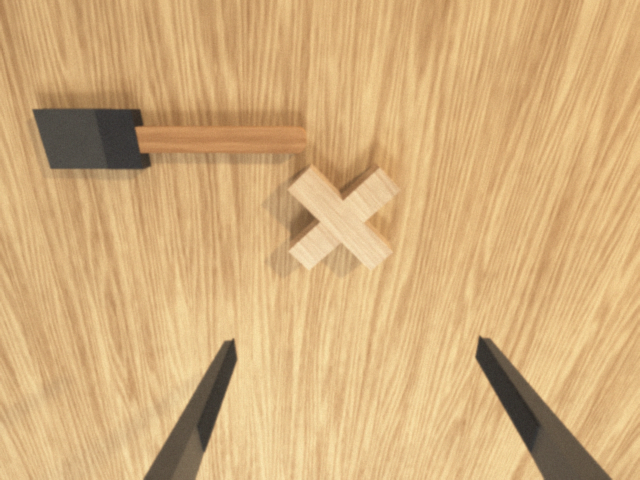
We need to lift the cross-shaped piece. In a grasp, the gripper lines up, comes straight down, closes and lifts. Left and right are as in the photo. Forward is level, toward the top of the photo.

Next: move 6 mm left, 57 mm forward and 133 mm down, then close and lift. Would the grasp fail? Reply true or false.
true
